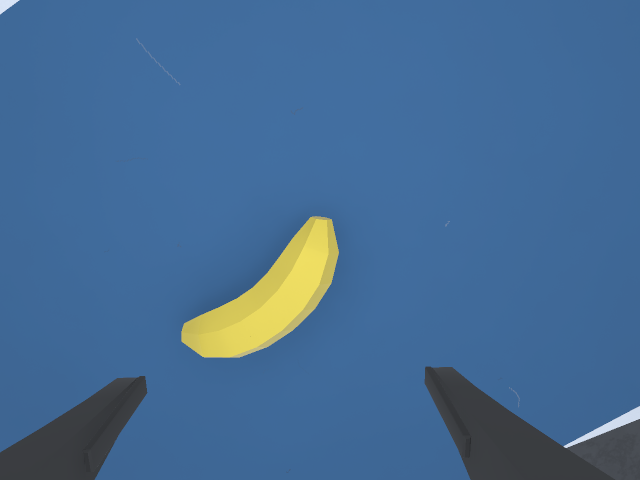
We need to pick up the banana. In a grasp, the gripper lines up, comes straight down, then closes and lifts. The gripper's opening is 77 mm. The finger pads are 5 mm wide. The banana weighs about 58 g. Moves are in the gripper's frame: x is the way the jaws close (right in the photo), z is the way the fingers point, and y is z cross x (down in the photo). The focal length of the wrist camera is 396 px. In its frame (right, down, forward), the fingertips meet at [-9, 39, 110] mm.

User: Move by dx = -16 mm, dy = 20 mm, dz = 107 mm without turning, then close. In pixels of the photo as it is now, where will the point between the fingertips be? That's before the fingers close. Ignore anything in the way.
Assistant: [270, 304]

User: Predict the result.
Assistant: It slips out of the fingers as they lift.
